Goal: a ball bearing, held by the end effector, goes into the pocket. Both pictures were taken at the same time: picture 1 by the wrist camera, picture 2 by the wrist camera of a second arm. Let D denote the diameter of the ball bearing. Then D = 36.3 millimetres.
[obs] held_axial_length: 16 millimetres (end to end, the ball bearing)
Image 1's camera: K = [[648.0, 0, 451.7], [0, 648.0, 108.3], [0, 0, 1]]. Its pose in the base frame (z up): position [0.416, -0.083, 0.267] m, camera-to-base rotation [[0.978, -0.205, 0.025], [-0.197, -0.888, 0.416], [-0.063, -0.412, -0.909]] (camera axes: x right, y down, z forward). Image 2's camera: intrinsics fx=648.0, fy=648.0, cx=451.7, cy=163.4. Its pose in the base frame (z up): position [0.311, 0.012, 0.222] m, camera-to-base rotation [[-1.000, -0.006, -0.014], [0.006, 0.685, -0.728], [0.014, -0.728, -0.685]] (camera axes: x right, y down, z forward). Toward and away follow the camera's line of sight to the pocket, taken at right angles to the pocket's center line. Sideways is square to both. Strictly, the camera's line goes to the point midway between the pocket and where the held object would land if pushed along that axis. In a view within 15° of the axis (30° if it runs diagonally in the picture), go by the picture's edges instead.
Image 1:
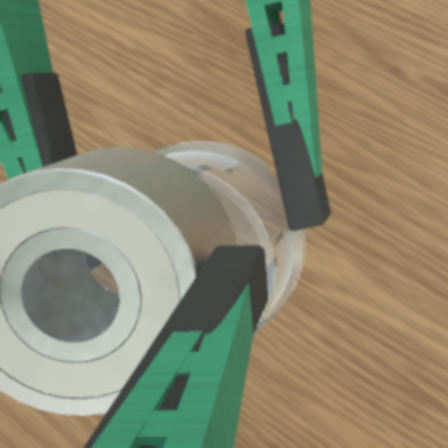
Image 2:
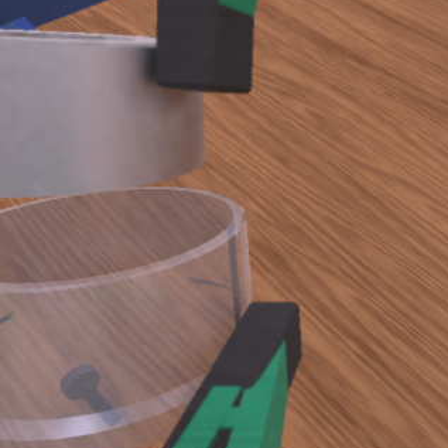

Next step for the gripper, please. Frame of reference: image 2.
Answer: Tilt the ball bearing's back end 4° left, pivoting on its leading end. Move the ball bearing 0.38 cm right and 0.54 cm away from the camera. Then push it straight in.
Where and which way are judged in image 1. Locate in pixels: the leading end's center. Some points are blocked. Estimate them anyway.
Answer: [127, 255]
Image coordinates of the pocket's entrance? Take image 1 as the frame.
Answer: [162, 273]
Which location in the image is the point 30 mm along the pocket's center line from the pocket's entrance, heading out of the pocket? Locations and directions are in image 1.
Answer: [72, 342]
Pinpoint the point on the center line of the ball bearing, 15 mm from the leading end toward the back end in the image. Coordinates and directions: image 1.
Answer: [75, 292]
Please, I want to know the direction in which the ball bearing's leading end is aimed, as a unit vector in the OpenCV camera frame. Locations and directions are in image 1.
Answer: [0.00, -0.12, 0.99]
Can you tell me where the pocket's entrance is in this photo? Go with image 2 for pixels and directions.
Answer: [97, 227]
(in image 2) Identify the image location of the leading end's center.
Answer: [55, 162]
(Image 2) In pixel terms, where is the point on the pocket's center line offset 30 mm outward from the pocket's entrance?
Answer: [67, 13]
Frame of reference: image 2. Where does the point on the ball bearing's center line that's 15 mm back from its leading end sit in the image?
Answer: [47, 44]
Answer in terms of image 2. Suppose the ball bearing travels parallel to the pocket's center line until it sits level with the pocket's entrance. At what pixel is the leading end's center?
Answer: [67, 244]
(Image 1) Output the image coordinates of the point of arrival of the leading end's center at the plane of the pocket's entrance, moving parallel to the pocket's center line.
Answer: [156, 237]
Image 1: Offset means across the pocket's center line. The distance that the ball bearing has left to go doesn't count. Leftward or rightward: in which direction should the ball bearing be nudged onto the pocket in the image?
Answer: Rightward
